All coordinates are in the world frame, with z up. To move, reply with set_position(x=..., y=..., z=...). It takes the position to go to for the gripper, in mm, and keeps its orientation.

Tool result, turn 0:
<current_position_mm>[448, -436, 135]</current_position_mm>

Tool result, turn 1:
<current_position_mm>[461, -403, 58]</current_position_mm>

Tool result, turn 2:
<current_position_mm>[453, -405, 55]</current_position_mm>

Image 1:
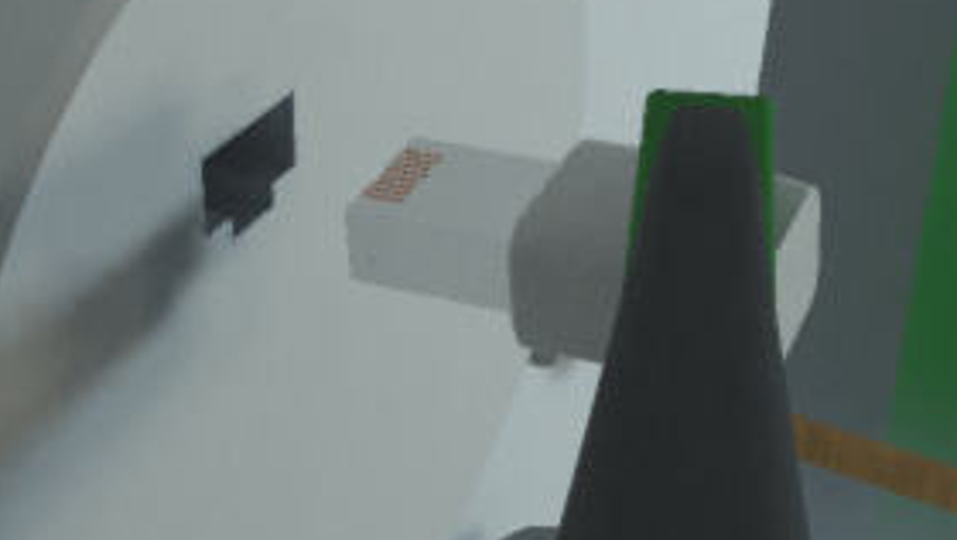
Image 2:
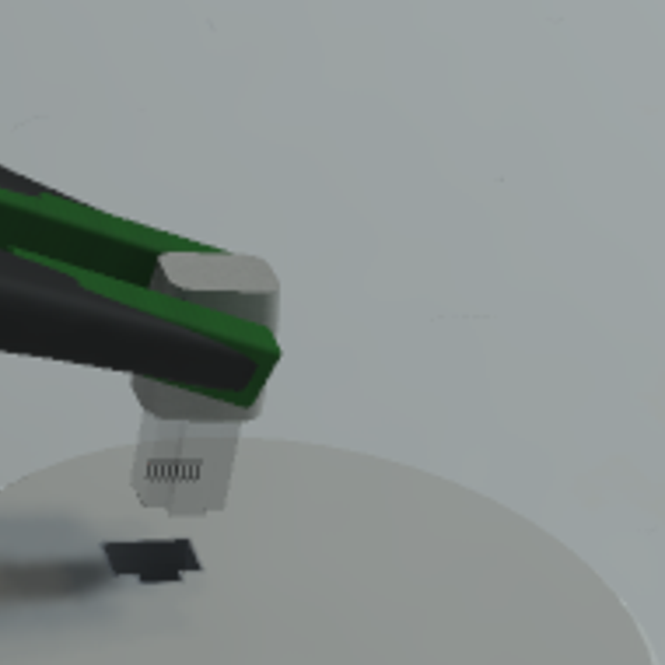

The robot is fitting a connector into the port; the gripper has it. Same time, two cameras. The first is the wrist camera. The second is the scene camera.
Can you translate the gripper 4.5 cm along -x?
set_position(x=408, y=-405, z=55)
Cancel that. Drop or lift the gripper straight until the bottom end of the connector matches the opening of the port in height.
set_position(x=453, y=-405, z=44)
